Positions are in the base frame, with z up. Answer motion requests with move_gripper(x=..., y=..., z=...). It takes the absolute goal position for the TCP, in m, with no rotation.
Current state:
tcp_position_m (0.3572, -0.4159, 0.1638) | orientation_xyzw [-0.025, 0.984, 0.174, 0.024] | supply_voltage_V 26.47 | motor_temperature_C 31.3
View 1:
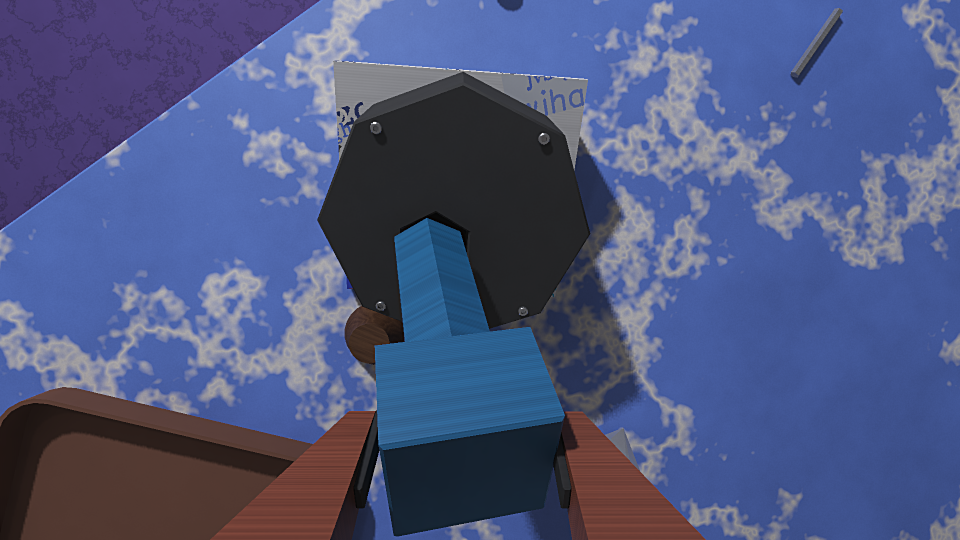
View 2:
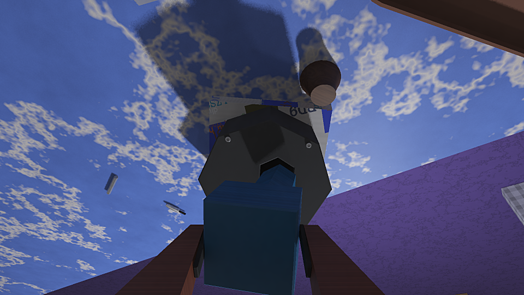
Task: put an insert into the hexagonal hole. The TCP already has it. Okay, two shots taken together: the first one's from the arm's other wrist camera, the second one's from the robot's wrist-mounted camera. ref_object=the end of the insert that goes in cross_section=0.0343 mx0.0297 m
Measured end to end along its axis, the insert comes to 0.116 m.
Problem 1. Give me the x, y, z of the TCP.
(0.3572, -0.4159, 0.1638)
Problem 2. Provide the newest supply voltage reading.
26.47 V
